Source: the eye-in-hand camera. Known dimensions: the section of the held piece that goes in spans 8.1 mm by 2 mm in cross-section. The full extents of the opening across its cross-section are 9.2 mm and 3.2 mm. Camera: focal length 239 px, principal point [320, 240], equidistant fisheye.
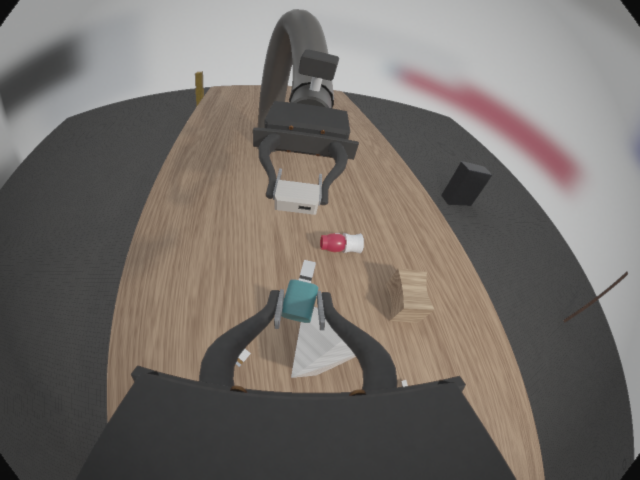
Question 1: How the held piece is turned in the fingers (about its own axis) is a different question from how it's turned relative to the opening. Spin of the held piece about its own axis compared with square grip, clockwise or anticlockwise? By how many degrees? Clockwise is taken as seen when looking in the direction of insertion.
Unclear from this view: probably between 12° clockwise and 22° anticlockwise. I'd look again from closer, or from another side.
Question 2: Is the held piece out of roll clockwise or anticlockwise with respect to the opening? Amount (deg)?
Unclear from this view: somewhere between 5° clockwise and 29° anticlockwise. I'd look again from closer, or from another side.
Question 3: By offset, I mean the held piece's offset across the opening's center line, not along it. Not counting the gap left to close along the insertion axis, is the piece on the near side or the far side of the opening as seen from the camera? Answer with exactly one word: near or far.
far
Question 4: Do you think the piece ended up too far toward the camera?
No
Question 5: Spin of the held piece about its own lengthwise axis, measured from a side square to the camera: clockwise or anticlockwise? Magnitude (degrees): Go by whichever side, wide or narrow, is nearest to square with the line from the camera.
Hard to tell from this view: probably between 7° clockwise and 27° anticlockwise. A closer look or another angle would help.
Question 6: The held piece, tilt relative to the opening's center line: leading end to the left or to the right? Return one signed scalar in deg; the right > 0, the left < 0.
10
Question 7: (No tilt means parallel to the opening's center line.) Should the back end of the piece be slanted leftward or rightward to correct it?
It should be slanted rightward.
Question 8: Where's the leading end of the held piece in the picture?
[310, 261]
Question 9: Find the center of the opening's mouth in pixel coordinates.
[304, 208]
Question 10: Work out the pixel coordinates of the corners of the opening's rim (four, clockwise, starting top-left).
[299, 205], [310, 207], [310, 210], [298, 208]
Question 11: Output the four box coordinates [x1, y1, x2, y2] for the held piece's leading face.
[304, 259, 315, 263]
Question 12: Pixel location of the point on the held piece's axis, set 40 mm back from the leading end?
[295, 316]
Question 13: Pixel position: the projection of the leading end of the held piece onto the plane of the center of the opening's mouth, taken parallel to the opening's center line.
[313, 211]
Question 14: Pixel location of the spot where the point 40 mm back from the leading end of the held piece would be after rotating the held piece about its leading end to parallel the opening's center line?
[306, 318]
